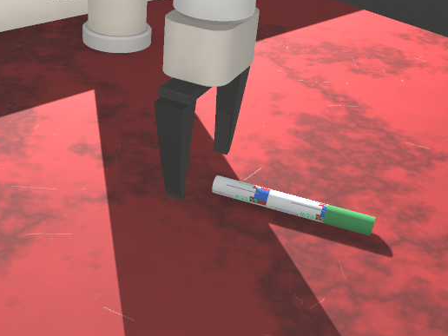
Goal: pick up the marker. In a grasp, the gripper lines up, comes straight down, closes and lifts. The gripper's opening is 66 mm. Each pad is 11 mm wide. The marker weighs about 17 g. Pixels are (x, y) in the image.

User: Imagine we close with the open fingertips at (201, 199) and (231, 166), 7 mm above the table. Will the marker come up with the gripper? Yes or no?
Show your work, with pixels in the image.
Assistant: Way in: clear.
The fingers overlap it by 9 mm from their tips.
Width at the pads: 15 mm
Once gripped, the pads press on it head-on.
Weight: about 17 g
Center of mass: (292, 204), 69 mm horizontally from the middle of where it's gripped
The pads can hold that.
Answer: Yes
